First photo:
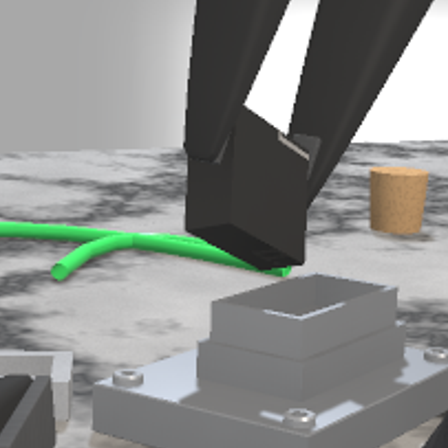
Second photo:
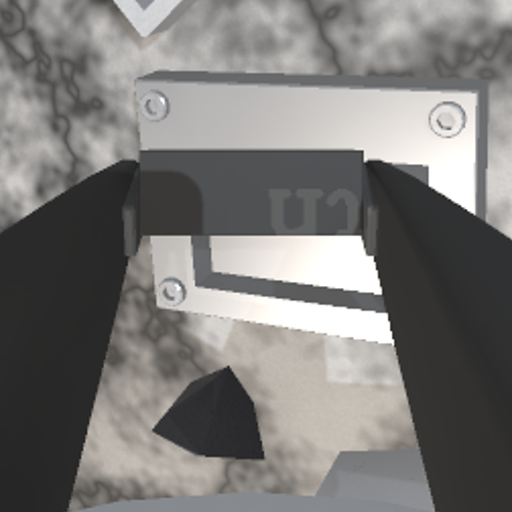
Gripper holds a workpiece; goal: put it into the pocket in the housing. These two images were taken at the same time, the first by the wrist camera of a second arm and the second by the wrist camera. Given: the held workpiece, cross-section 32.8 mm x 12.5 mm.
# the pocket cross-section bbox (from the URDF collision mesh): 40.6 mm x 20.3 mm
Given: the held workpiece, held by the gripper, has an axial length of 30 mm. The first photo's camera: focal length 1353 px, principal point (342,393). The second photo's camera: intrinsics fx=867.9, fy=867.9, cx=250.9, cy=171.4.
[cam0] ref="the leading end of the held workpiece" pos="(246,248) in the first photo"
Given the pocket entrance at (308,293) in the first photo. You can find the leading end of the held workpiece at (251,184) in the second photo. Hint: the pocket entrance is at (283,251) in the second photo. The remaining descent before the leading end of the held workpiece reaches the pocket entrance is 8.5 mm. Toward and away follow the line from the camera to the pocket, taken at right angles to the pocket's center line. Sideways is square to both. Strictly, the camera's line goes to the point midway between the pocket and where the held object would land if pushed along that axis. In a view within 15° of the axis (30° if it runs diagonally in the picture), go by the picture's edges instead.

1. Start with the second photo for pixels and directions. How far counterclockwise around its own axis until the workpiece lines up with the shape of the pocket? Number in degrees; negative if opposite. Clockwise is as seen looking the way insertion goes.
0
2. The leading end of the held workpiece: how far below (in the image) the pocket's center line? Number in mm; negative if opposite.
-13.5
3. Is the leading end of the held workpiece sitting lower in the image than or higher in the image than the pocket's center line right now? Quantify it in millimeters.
13.5 mm higher
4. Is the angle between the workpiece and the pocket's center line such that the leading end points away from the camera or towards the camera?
Away
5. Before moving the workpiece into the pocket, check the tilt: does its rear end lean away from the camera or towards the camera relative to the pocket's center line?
Towards
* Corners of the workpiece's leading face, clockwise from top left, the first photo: (183,230), (230,223), (304,264), (261,271)
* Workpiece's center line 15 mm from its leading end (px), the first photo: (249,188)
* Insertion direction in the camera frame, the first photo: [-0.06, 0.95, 0.29]
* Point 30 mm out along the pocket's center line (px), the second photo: (213,319)
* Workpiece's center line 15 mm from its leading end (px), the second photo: (251,188)
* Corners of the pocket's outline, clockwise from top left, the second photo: (187,193), (384,212), (386,314), (195,286)
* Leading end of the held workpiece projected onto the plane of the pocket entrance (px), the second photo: (270,170)
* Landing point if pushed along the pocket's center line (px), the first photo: (245,283)
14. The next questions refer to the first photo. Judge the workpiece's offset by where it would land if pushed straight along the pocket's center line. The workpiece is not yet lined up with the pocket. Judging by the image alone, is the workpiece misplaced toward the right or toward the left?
Toward the left
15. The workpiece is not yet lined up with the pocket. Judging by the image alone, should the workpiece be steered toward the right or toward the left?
Toward the right
